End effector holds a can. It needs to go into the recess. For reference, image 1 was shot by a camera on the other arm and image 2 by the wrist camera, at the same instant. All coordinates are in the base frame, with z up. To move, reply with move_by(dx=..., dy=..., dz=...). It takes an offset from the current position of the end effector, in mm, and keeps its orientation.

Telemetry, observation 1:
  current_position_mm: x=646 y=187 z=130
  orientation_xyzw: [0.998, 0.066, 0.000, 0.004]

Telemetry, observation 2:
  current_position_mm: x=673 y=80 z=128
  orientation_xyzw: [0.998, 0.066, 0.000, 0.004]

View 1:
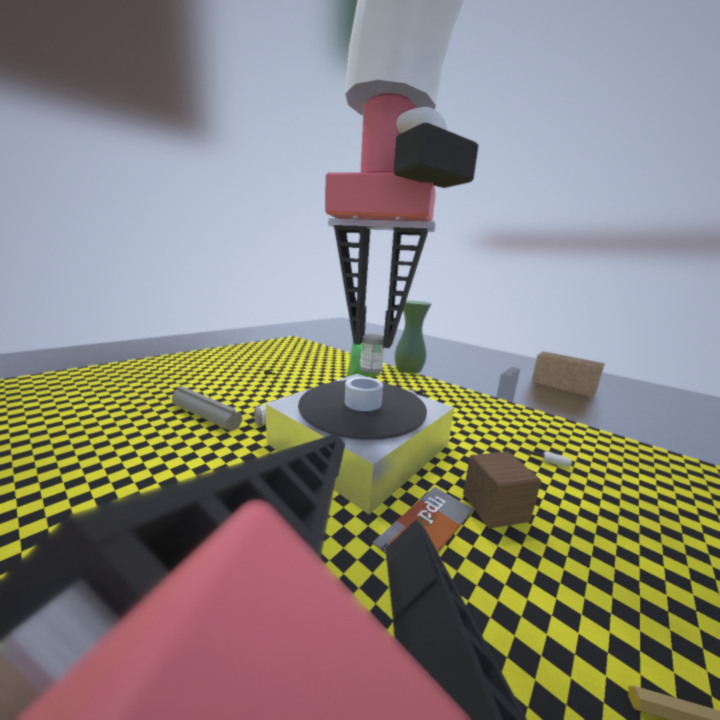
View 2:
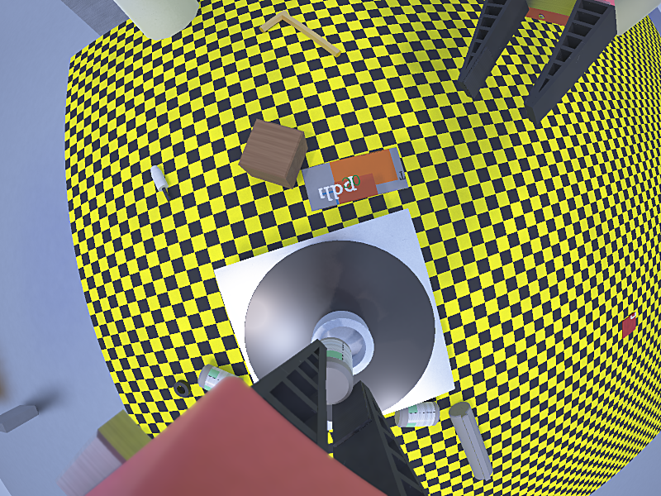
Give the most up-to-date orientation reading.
[0.998, 0.066, 0.000, 0.004]

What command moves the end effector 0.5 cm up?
move_by(dx=0, dy=0, dz=5)

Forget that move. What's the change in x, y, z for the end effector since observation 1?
x=27 y=-107 z=-2
